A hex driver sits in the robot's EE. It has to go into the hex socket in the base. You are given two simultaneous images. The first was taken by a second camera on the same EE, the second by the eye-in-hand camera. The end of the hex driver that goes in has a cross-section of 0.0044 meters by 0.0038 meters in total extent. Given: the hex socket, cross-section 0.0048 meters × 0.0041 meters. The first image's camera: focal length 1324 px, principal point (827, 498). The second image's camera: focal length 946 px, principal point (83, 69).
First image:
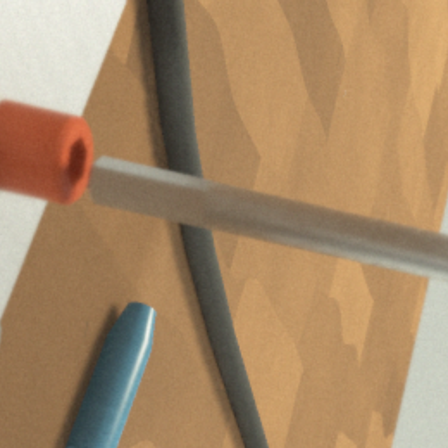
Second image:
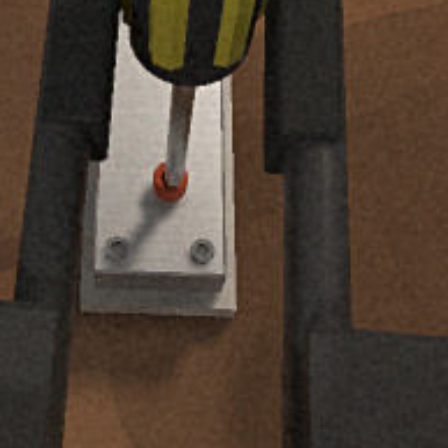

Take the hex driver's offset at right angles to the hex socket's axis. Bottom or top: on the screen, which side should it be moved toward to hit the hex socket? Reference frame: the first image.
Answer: top
